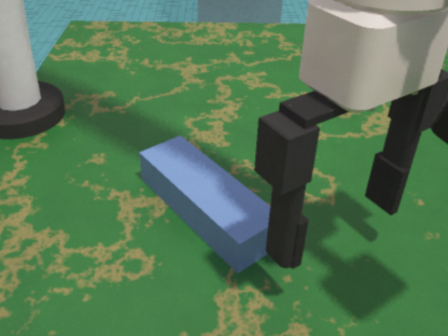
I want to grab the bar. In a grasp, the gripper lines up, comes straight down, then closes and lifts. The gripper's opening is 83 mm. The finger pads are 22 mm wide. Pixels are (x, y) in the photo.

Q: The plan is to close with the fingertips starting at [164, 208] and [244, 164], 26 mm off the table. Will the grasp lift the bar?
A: Yes
